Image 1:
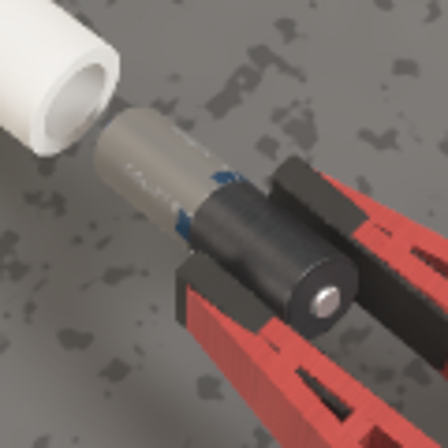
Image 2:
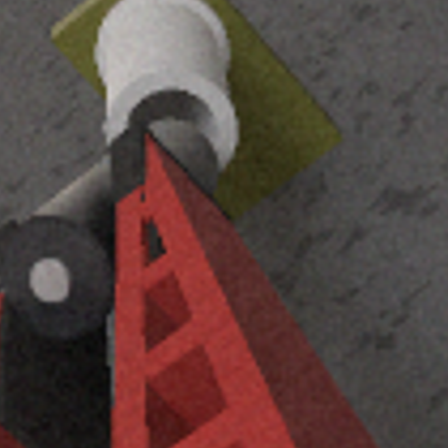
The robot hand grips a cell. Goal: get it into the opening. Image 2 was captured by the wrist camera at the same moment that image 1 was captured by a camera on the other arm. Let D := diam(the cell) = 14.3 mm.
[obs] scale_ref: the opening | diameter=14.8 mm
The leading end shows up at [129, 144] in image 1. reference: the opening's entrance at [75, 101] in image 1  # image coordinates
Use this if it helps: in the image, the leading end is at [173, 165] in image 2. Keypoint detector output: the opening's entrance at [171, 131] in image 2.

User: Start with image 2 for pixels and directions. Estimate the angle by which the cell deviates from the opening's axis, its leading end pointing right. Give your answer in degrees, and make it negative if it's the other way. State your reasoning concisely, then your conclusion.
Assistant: Leading end at [173, 165]
50 mm back along its center line: [54, 278]
If it were straight, that would be at [195, 364]
The difference has a component of 131.5 px left
At about 8.95 px/mm, that's 131.5 / 8.95 = 14.7 mm
Its rear end leans asin(14.7 / 50) = 17° that way, so its leading end points right
=> 17
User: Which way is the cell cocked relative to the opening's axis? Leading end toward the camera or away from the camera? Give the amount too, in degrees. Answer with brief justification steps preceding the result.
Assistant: Leading end at [173, 165]
50 mm back along its center line: [54, 278]
If it were straight, that would be at [195, 364]
The difference has a component of 80.7 px toward the camera
At about 8.07 px/mm, that's 80.7 / 8.07 = 10.0 mm
Its rear end leans asin(10.0 / 50) = 12° that way, so its leading end points away from the camera
=> 12 degrees away
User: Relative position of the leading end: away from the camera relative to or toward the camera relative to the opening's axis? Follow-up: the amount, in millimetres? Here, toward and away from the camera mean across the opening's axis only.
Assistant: 0.0 mm
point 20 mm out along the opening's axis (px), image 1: [165, 172]
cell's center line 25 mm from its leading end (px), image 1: [221, 218]
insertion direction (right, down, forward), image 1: [-0.75, -0.61, 0.26]
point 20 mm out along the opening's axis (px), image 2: [177, 189]
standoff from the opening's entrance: 12.2 mm
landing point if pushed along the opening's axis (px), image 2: [170, 132]
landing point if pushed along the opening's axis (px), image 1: [74, 102]
